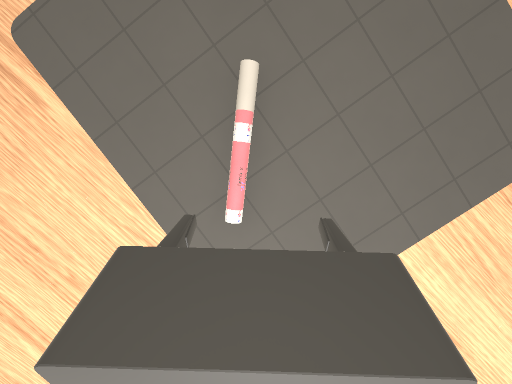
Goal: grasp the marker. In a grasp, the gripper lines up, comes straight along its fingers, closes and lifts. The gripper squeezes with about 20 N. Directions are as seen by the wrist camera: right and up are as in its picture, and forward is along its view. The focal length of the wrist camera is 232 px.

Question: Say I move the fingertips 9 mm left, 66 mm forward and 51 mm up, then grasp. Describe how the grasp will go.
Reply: It's held firmly, and lifts cleanly.
